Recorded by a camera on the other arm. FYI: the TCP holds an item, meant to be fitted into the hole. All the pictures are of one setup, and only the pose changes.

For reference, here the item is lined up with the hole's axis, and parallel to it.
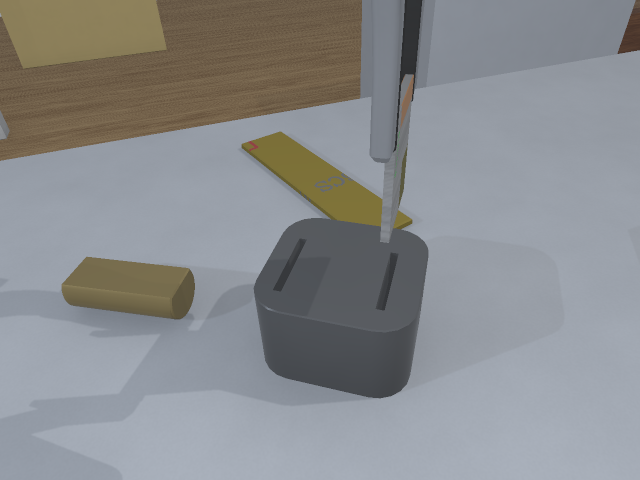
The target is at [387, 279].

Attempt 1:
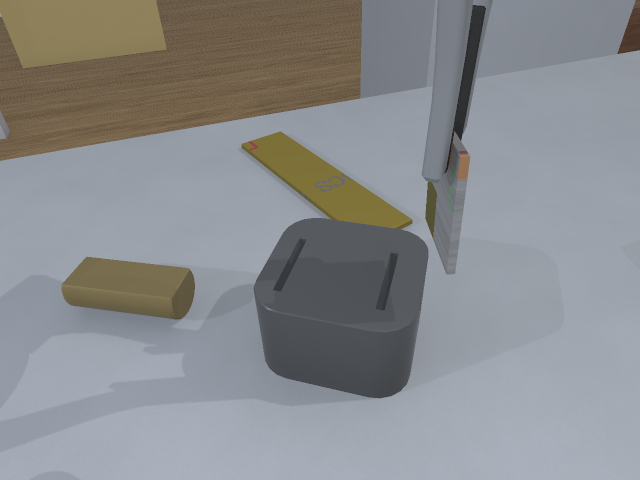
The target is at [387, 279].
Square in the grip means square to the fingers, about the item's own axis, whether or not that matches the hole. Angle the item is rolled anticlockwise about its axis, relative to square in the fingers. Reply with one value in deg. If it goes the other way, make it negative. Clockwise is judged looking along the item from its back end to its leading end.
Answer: 27
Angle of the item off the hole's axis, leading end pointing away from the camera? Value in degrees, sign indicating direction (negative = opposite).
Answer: 0
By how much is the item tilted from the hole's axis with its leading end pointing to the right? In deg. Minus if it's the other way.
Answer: 3
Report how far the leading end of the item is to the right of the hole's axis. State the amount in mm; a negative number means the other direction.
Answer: 12.6
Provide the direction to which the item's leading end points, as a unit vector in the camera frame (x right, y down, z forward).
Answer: [0.07, 0.79, 0.61]

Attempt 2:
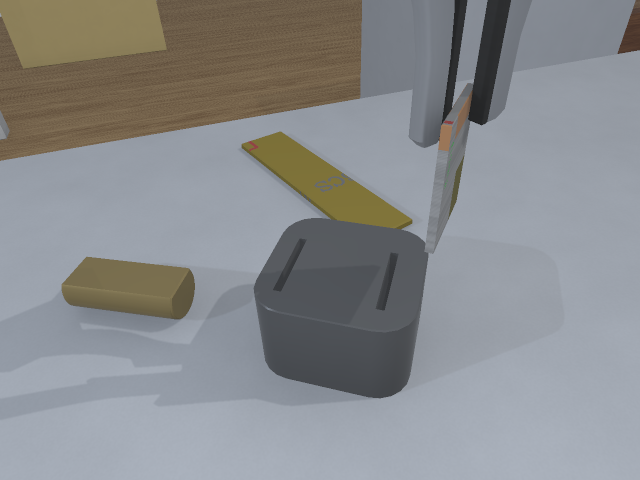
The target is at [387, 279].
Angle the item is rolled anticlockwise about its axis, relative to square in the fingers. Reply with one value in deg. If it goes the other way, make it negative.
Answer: 29
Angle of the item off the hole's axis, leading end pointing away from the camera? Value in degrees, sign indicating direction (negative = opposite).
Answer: 0
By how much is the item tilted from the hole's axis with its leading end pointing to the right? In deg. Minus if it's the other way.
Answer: 0
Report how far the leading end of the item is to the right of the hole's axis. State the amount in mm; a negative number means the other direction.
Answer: 12.4
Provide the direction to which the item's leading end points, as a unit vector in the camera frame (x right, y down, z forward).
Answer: [0.03, 0.79, 0.62]

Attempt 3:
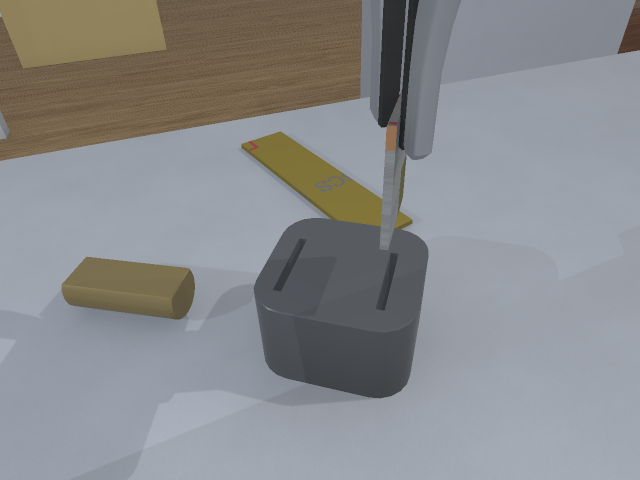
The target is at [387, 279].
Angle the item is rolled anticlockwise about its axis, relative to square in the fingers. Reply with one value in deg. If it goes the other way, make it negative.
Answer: -32
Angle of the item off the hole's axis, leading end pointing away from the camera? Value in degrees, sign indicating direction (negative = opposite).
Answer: 0
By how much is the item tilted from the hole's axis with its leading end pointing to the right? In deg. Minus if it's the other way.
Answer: 0
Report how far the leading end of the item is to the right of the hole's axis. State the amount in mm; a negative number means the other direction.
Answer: 0.0
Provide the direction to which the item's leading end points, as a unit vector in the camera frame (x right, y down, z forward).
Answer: [0.03, 0.79, 0.62]

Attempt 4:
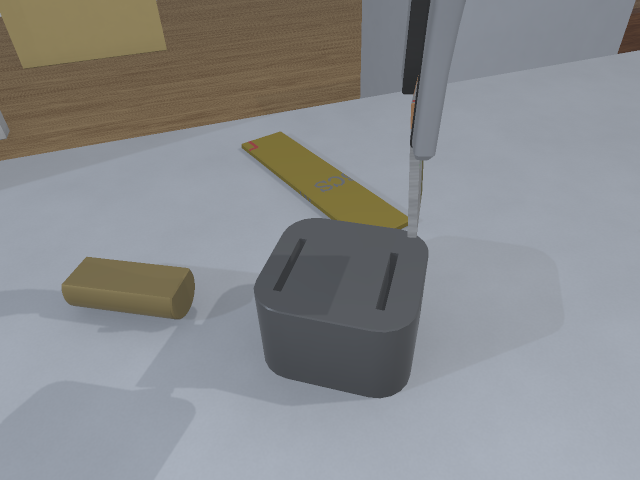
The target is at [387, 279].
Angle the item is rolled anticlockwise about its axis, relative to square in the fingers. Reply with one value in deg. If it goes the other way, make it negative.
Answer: -9
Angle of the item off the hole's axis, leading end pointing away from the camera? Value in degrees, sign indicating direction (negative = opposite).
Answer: -5
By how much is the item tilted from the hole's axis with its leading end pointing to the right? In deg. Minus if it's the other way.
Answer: 3
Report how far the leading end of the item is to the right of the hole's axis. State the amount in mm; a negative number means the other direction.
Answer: 5.7
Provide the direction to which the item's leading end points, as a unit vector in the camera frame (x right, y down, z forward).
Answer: [0.08, 0.84, 0.54]

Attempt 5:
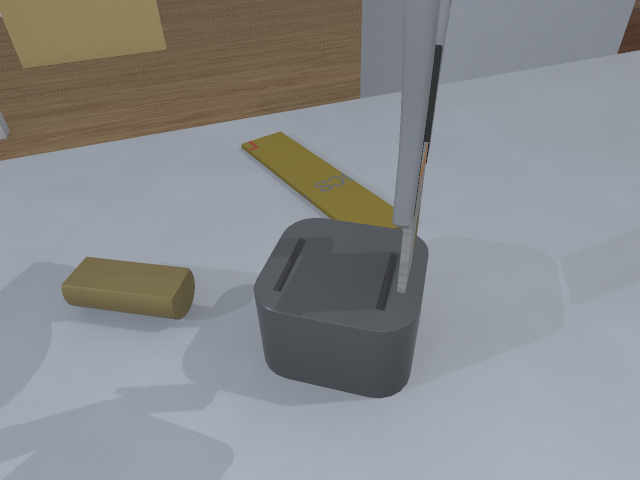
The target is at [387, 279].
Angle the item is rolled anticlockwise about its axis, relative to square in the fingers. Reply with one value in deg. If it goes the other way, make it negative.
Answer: 0
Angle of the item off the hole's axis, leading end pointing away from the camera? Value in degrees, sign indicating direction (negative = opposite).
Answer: -2
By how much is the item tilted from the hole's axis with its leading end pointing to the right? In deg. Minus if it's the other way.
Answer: 0
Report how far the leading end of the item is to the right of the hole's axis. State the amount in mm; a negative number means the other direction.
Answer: 5.0
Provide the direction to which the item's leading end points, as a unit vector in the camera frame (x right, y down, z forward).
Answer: [0.02, 0.81, 0.59]

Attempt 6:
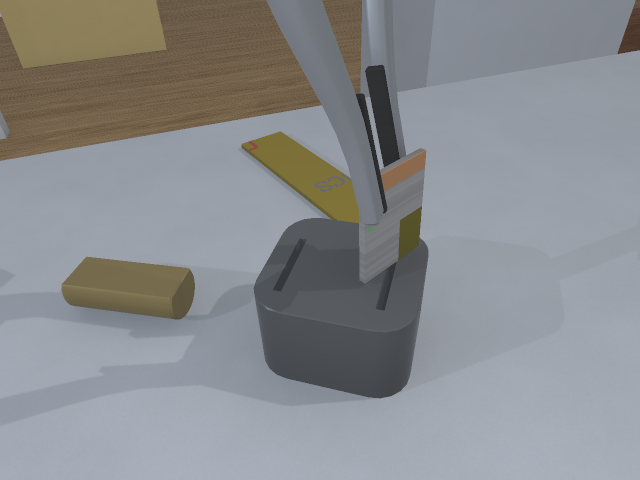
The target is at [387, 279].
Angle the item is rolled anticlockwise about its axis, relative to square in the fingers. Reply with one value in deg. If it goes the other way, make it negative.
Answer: -25
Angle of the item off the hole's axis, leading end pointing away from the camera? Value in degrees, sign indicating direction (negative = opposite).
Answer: -2
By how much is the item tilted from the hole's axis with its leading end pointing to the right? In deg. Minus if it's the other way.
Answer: 2
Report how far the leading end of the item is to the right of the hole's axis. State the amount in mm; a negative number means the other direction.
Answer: 0.4
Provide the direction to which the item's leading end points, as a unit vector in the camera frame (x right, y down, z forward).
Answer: [0.06, 0.81, 0.59]

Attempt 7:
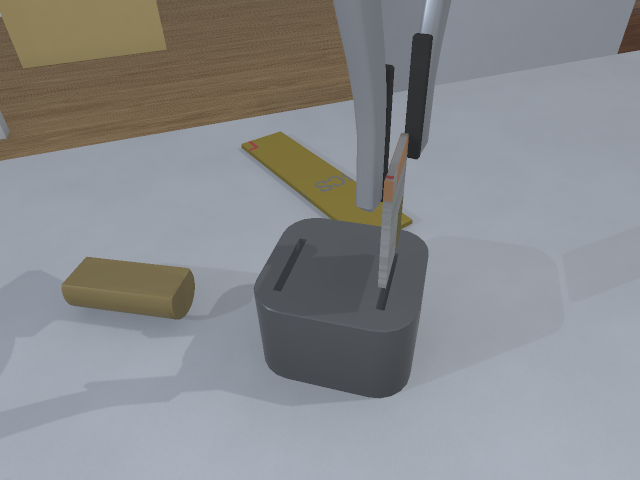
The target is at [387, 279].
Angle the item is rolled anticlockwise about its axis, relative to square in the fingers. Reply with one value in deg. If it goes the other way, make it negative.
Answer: 13
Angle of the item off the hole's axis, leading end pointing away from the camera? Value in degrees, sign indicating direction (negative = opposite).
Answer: 0
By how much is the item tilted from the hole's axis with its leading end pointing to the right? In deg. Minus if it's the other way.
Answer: 0
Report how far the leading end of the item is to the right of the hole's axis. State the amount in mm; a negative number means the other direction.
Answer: 0.1
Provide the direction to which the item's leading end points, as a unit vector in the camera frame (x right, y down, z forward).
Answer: [0.03, 0.79, 0.62]
